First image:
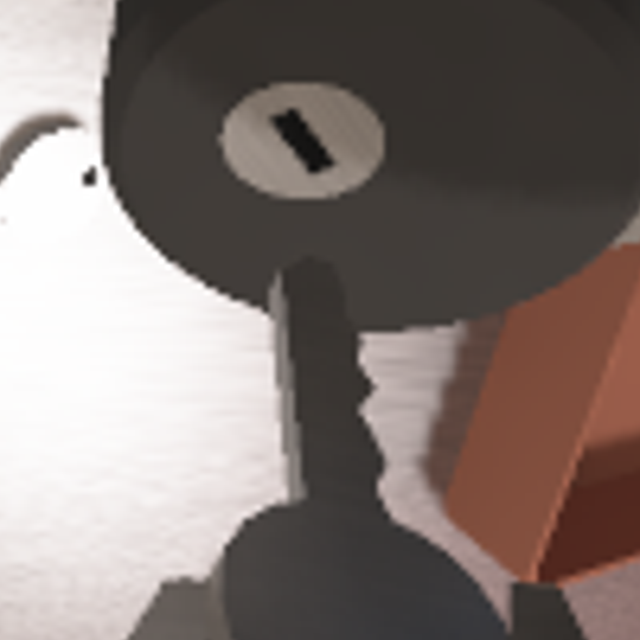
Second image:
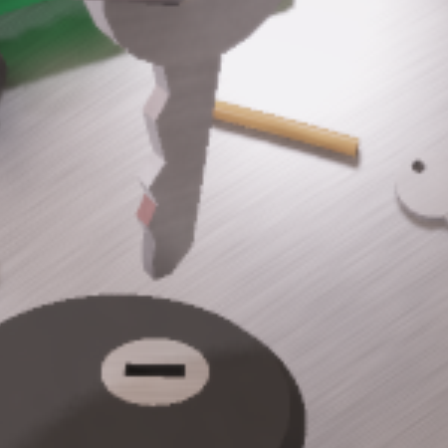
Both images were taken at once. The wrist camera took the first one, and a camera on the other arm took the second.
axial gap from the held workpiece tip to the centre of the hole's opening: 15.1 mm
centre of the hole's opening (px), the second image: [154, 370]
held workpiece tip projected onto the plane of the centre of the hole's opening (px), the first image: [320, 132]
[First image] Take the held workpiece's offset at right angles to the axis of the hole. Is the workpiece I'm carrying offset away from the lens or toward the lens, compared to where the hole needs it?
It's offset toward the lens.
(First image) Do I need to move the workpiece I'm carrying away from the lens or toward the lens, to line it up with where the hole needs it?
I need to move it away from the lens.
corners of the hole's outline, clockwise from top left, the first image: [266, 117], [294, 107], [338, 165], [311, 175]
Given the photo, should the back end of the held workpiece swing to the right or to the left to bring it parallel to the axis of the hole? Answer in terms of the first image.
left
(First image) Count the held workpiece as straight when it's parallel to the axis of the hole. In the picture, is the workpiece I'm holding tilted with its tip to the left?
Yes
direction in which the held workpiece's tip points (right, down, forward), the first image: [-0.14, -0.75, 0.64]
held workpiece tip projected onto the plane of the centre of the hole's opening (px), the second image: [157, 379]
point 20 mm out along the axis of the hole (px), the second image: [154, 224]
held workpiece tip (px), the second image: [156, 271]
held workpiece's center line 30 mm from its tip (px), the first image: [352, 566]
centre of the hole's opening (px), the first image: [303, 141]
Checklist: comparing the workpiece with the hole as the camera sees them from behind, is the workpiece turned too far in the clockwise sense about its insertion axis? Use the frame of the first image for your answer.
No
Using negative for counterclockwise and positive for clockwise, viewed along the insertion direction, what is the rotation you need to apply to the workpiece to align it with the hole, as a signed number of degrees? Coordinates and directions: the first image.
+36.0°
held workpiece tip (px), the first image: [314, 270]
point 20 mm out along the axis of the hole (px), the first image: [294, 330]
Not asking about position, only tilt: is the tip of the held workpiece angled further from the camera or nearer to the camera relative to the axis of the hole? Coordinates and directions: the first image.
further
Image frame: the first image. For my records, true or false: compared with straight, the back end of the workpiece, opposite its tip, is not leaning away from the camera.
True
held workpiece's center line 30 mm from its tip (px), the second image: [188, 19]
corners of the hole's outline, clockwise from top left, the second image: [125, 363], [185, 364], [185, 377], [123, 376]
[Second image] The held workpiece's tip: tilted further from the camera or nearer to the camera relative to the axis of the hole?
further
